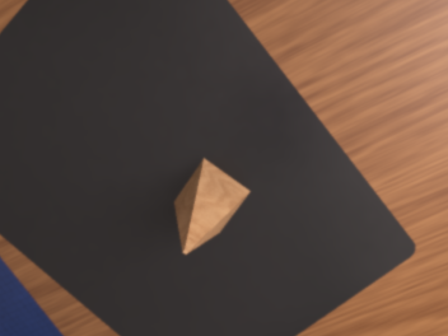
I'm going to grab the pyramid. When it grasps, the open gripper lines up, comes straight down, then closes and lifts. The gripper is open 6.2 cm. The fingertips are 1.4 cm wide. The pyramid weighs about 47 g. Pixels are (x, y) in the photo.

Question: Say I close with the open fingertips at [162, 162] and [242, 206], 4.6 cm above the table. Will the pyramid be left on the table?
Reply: Yes.
